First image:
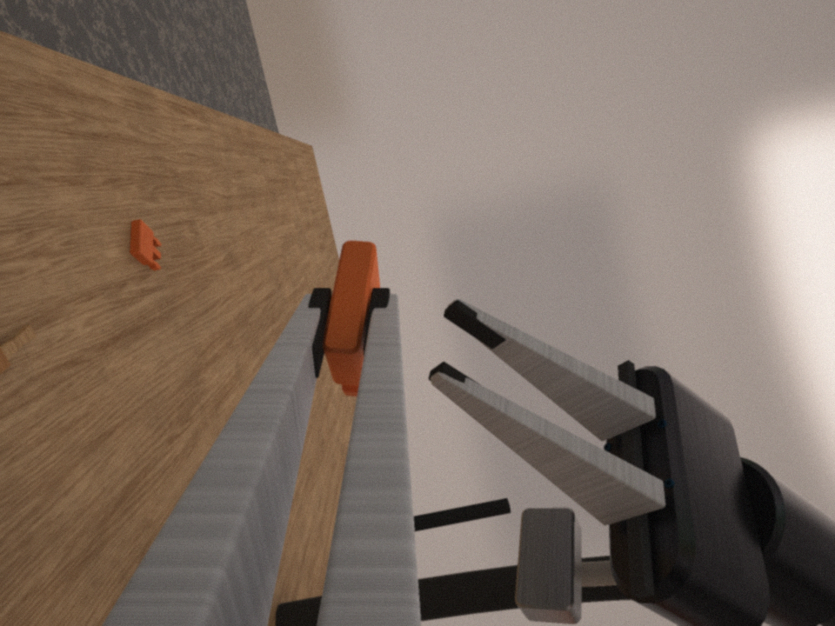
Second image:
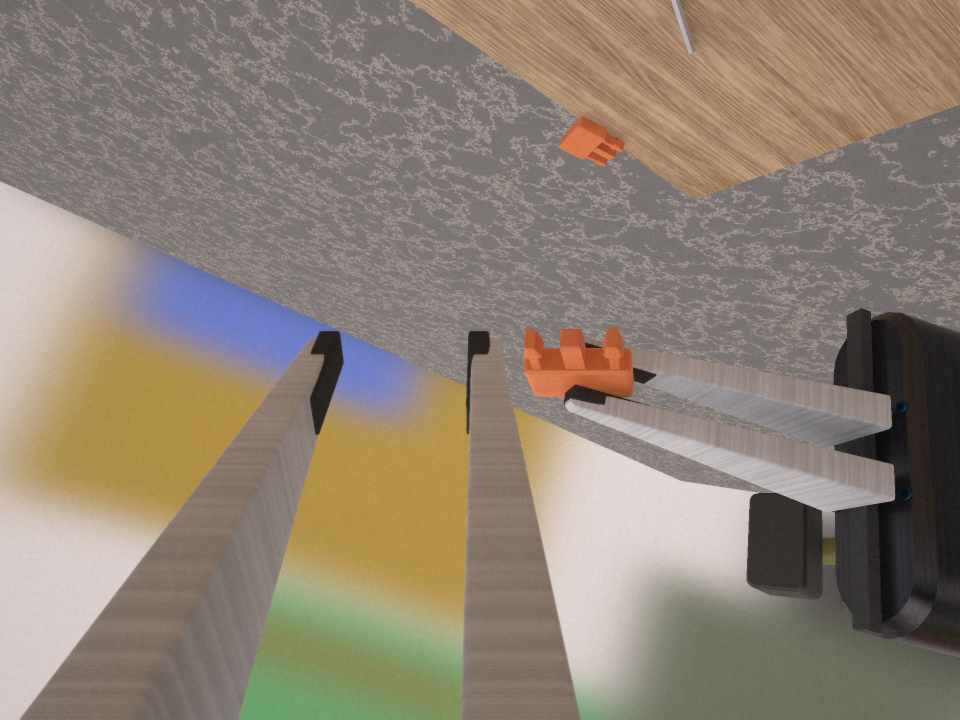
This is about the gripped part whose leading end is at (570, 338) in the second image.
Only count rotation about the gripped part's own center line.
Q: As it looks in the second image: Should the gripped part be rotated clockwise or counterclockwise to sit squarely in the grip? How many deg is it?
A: 5° clockwise
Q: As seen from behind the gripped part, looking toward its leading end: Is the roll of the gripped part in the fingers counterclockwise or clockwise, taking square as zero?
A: clockwise
